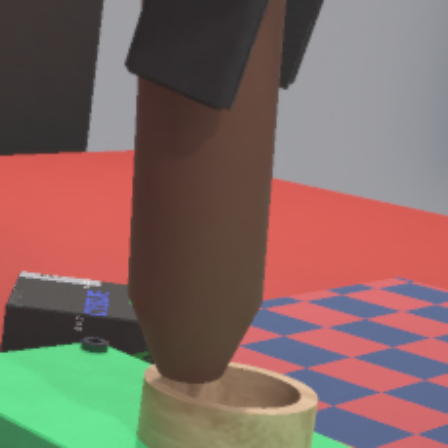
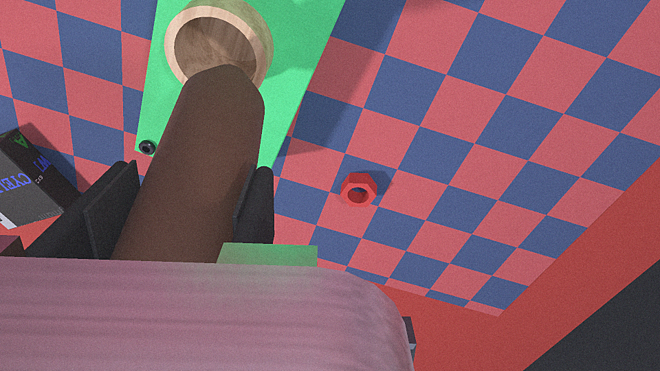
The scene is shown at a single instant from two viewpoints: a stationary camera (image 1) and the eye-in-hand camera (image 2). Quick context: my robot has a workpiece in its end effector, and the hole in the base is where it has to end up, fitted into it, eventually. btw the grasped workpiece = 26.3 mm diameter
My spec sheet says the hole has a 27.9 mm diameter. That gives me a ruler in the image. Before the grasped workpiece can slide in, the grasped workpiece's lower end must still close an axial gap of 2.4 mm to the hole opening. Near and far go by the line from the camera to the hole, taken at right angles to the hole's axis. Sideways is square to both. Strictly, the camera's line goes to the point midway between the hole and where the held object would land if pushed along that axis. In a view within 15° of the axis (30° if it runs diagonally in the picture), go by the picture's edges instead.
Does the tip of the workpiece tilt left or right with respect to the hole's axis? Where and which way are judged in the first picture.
Right
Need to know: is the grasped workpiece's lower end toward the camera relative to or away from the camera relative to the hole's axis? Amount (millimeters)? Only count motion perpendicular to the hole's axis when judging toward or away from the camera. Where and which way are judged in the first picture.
2.0 mm toward
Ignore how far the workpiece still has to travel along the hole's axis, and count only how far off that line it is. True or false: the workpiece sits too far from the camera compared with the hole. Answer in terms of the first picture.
False
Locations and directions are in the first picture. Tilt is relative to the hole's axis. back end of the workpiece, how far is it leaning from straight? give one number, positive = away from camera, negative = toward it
-8°
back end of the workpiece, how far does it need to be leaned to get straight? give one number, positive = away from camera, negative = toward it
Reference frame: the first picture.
+8°
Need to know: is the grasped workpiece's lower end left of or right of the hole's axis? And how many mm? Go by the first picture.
8.3 mm left
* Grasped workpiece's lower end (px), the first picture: [189, 369]
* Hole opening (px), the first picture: [230, 385]
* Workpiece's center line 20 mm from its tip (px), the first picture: [195, 275]
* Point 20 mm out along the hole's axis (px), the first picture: [243, 288]
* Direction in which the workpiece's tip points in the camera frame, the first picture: [-0.02, 0.96, 0.28]
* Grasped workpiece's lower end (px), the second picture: [229, 82]
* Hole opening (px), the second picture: [215, 58]
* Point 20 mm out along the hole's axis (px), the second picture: [195, 87]
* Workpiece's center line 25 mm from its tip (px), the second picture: [218, 123]
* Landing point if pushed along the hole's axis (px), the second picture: [231, 78]
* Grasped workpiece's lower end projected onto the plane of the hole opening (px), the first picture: [188, 381]
